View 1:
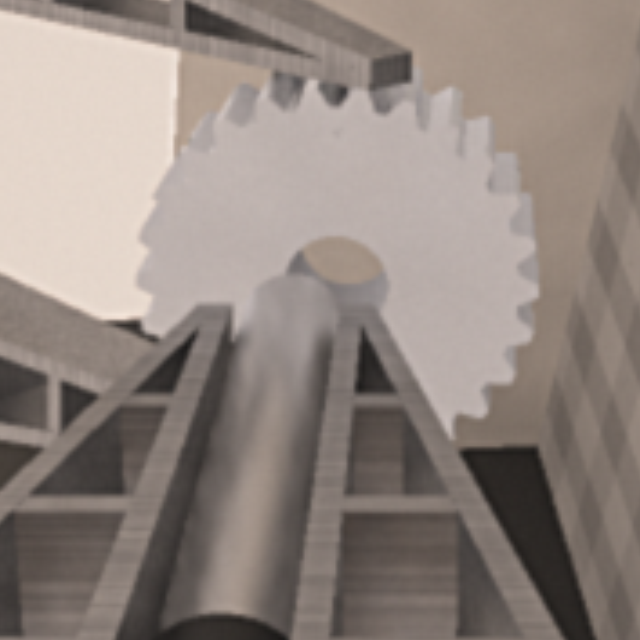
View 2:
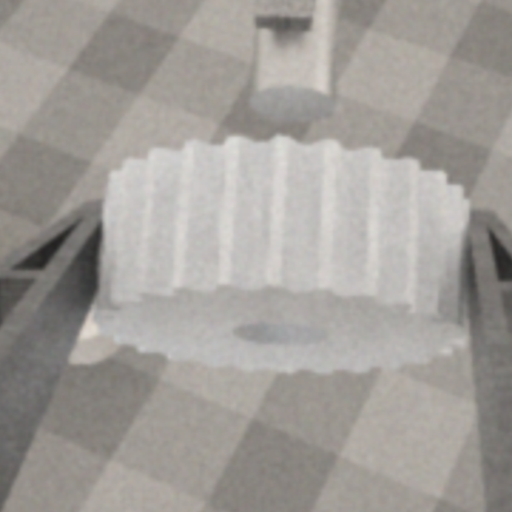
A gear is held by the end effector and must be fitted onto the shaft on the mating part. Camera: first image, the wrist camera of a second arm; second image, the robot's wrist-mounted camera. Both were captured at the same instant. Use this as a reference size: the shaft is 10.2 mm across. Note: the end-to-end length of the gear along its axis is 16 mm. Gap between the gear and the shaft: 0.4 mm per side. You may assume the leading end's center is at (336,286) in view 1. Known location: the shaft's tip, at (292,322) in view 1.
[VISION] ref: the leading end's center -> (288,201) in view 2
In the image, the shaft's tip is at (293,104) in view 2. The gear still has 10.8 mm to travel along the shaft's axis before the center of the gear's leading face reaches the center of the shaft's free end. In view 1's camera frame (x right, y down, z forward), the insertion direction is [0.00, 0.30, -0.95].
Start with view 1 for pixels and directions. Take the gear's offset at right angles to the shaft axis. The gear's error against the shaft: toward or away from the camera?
Toward
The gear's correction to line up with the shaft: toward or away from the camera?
Away
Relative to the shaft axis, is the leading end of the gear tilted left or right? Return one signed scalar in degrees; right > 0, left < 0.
-2
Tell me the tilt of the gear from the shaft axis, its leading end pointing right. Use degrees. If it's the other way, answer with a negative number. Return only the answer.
-2
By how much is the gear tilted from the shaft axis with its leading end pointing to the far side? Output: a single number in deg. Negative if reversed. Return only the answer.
1
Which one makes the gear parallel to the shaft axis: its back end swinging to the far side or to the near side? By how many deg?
Far side, 1 degree
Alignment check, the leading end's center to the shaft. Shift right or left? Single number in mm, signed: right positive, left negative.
-3.8
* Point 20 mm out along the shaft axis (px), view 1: (304,258)
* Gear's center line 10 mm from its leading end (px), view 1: (344,255)
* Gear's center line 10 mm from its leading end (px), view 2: (283,283)
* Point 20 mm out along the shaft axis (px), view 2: (284,265)
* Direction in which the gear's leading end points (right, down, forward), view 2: [0.03, -0.93, 0.36]
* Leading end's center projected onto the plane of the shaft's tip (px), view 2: (293,118)
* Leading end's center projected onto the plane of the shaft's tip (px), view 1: (331,322)
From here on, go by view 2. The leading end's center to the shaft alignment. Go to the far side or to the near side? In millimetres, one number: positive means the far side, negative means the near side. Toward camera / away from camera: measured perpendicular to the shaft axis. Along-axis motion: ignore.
-3.9
